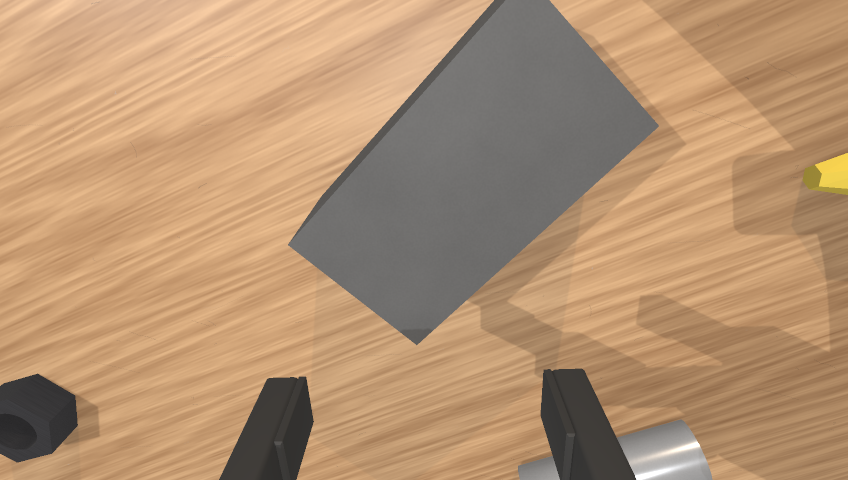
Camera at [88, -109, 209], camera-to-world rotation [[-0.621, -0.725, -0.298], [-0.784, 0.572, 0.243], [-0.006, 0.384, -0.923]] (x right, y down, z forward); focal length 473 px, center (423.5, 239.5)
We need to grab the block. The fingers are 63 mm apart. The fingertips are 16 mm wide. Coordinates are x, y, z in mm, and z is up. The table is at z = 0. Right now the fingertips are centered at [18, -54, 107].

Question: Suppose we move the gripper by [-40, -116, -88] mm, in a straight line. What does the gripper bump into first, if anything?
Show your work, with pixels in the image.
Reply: Path of the gripper's tip: [425, 395] to [707, 170]
Height above the table: 107 mm to 19 mm
After 85 mm, a finger hits the block at [520, 251].
Answer: The block

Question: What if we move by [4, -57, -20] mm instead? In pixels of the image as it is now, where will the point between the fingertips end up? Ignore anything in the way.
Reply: [574, 237]
